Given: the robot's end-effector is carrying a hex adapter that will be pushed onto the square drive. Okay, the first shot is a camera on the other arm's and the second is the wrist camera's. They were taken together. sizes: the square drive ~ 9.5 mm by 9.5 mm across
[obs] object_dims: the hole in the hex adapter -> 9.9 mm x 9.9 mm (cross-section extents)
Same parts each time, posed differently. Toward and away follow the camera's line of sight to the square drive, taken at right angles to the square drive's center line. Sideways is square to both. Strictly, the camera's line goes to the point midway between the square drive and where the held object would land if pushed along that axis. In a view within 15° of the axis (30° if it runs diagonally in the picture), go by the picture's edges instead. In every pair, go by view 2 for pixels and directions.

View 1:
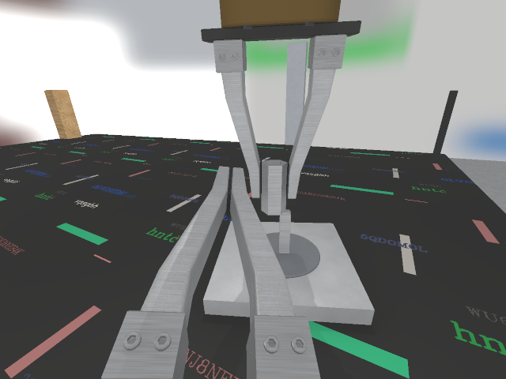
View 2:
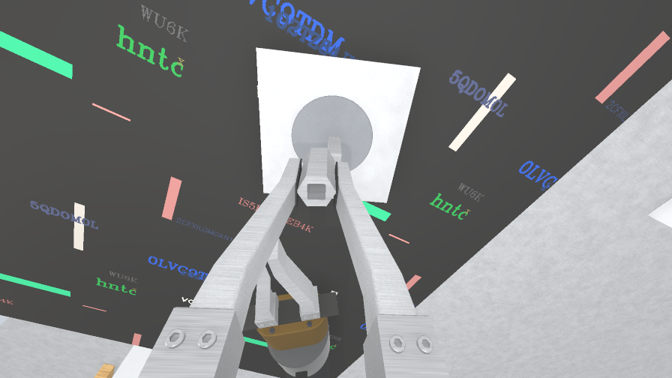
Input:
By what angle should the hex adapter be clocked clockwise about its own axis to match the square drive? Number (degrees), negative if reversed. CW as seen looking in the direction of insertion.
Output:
+4.2
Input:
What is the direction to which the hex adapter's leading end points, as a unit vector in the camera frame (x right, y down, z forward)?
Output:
[-0.02, -0.50, 0.87]

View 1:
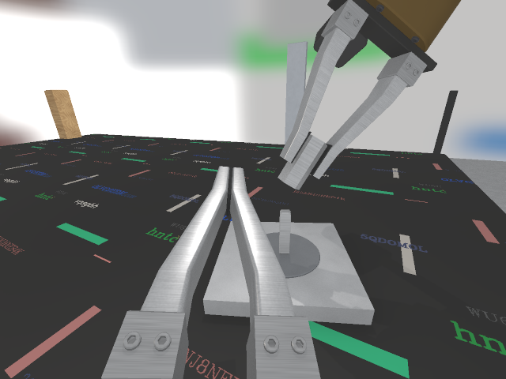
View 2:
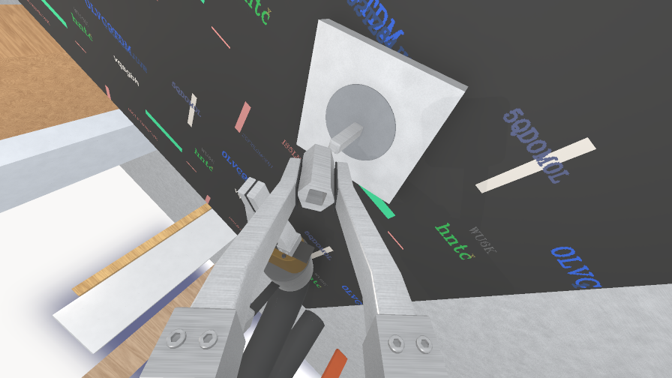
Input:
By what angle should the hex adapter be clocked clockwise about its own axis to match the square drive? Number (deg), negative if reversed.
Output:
-1.4
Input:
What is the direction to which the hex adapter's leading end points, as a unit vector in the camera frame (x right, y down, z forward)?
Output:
[-0.02, -0.61, 0.79]

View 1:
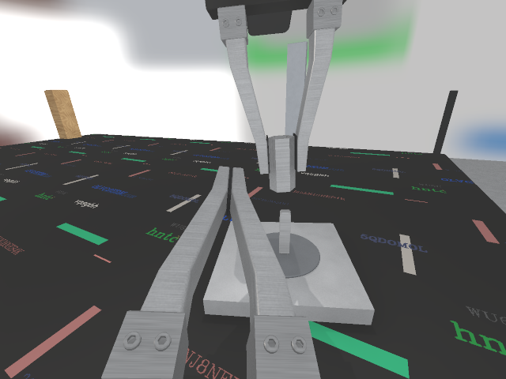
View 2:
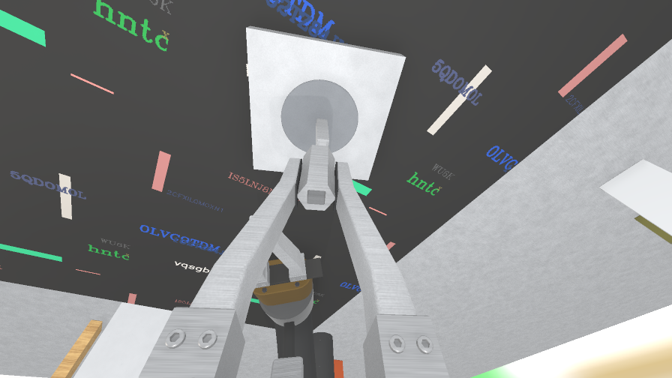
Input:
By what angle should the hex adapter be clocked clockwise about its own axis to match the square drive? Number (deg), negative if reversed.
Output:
+3.2
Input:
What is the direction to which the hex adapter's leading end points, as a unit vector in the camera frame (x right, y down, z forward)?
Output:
[-0.02, -0.61, 0.79]

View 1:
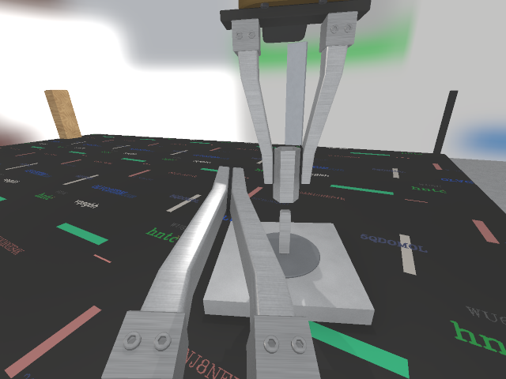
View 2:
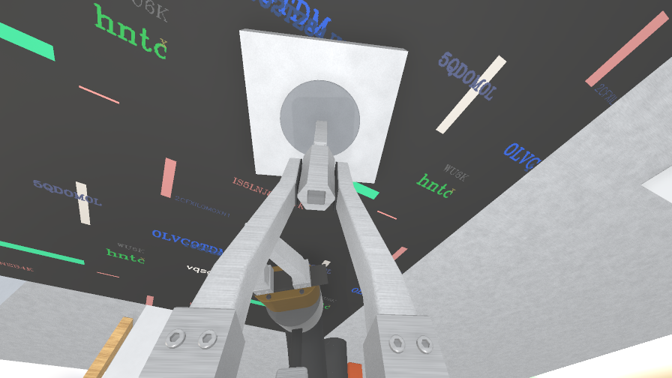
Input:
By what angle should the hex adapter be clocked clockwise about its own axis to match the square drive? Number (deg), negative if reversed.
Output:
0.0
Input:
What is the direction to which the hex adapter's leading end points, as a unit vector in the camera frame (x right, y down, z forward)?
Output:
[-0.02, -0.61, 0.79]

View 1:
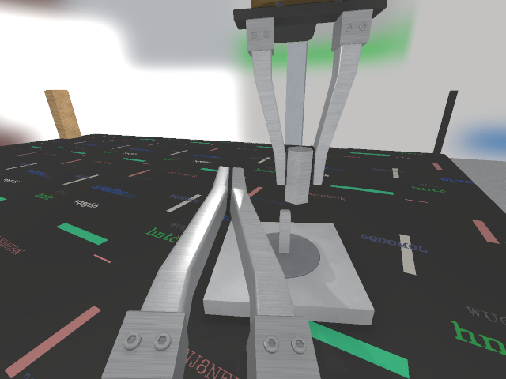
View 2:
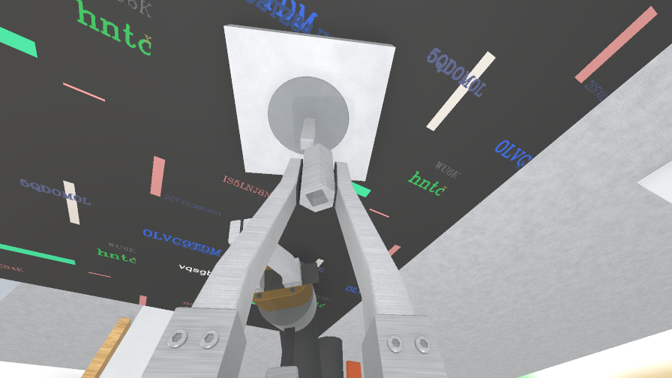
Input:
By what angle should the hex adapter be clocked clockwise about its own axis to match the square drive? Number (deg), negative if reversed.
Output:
+27.2
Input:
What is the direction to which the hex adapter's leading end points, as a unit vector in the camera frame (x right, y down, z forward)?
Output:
[-0.05, -0.63, 0.78]
